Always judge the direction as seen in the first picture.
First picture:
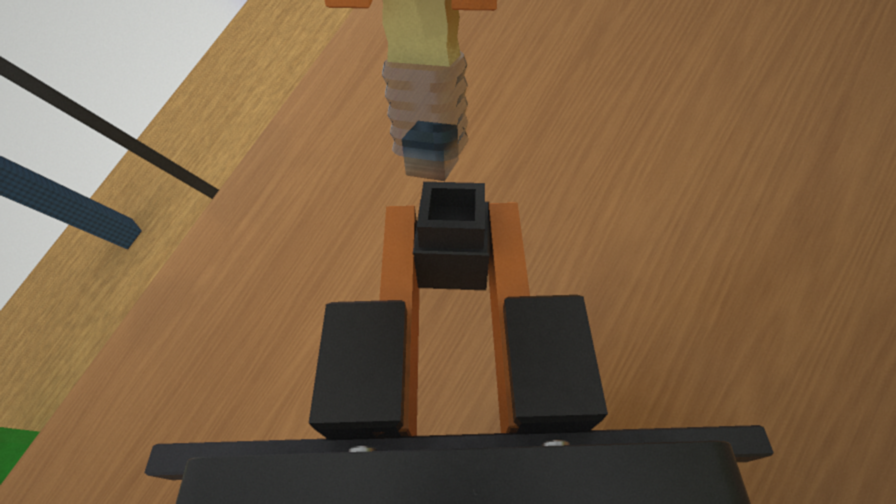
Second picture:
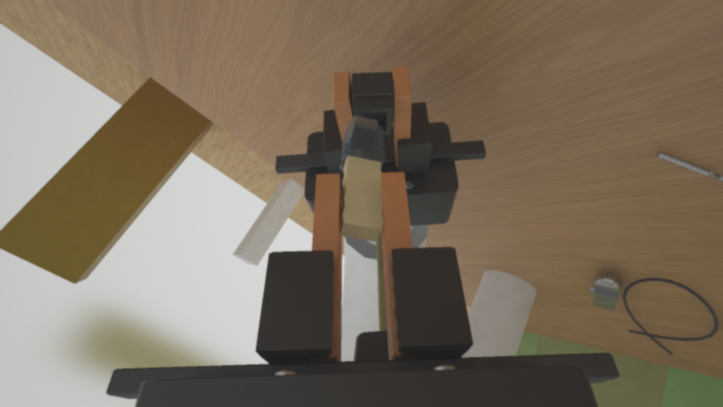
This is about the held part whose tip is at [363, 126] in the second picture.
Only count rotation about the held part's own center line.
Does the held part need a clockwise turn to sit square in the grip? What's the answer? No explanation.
No
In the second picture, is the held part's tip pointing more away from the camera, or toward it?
Away
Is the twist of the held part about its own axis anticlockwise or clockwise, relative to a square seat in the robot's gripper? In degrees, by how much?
14.9° clockwise
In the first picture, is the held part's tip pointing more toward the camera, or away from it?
Away
